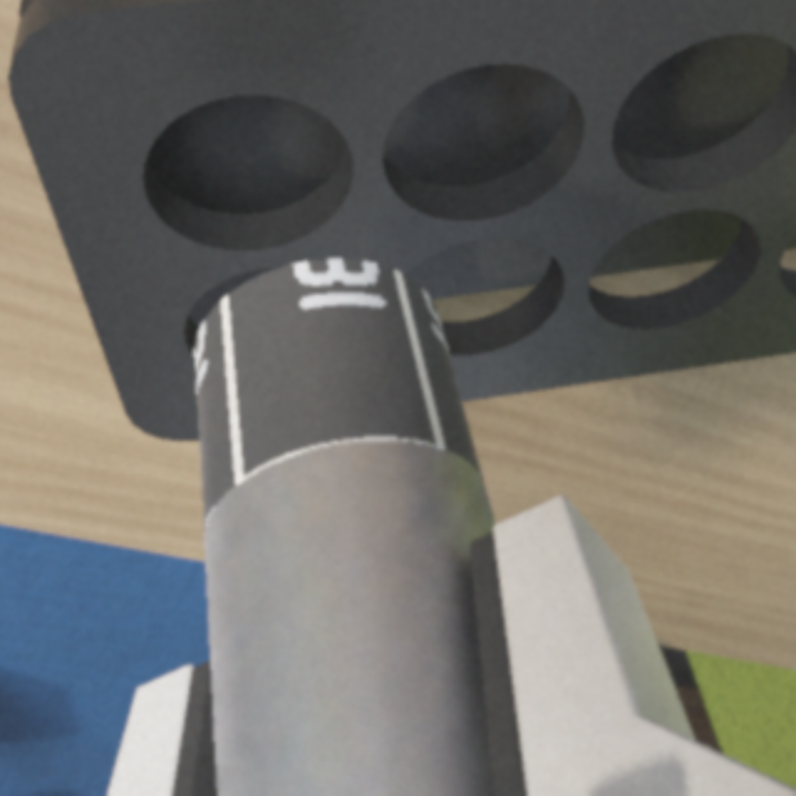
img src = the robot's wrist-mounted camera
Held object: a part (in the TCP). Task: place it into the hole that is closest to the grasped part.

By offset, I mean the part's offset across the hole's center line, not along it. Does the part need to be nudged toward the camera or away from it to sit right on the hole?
Away from it
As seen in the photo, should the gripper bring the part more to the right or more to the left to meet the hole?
It should bring it more to the left.
